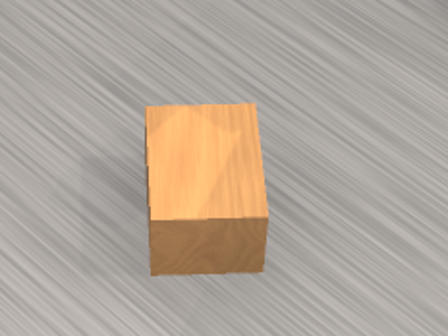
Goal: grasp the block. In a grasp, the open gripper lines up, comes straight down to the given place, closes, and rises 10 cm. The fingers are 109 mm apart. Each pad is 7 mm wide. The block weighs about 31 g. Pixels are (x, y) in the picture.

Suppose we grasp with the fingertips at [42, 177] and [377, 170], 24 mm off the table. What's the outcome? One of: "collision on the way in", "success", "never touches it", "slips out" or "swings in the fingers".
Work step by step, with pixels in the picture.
Way in: clear.
The fingers overlap it by 5 mm from their tips.
Width at the pads: 36 mm
Once gripped, the pads press on it head-on.
Weight: about 31 g
Center of mass: [203, 188], 2 mm horizontally from the middle of where it's gripped
The pads can hold that.
Answer: success
